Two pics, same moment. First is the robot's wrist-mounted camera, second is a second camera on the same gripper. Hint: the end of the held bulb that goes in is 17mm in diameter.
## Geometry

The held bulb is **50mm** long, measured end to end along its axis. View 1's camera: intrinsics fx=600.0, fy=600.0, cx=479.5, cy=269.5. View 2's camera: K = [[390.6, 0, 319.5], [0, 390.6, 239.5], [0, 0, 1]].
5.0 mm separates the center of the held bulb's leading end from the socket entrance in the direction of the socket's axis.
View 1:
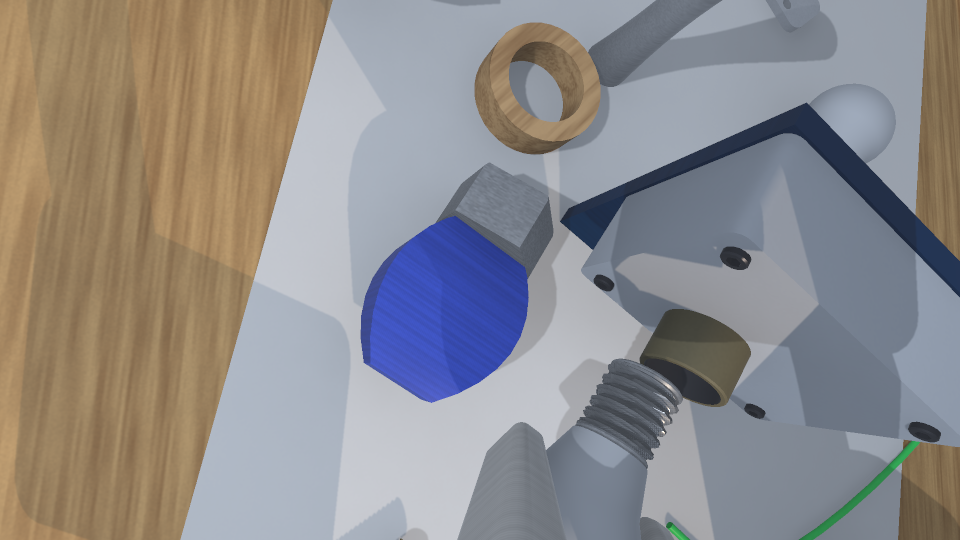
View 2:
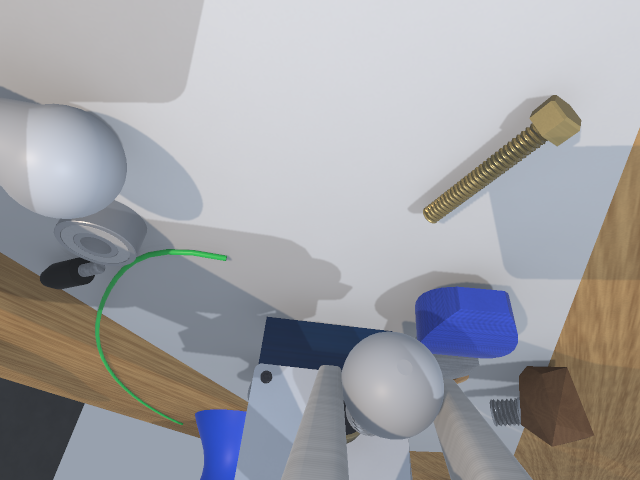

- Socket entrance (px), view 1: (681, 381)
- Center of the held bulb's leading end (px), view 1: (647, 379)
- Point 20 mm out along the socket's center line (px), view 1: (639, 461)
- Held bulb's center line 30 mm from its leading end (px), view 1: (577, 506)
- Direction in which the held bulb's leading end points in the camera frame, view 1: [0.54, -0.78, 0.31]
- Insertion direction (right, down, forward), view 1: [0.54, -0.78, 0.31]
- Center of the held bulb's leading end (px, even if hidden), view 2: (367, 411)
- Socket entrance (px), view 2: (343, 409)
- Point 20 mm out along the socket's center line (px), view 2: (352, 395)
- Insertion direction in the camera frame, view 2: [-0.09, 0.58, 0.81]
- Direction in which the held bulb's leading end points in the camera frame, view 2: [-0.09, 0.58, 0.81]
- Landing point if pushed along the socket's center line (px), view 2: (365, 414)
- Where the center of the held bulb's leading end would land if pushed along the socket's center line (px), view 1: (657, 360)

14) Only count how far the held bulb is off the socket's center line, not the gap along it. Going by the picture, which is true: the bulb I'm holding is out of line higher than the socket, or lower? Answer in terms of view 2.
lower

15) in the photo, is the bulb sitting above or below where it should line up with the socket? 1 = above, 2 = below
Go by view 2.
2

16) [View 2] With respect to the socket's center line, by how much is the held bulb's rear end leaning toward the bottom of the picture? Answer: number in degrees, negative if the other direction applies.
0

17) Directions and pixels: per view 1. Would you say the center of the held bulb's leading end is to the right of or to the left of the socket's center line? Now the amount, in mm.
Left, 6.3 mm

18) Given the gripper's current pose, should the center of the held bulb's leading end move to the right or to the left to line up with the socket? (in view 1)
Right
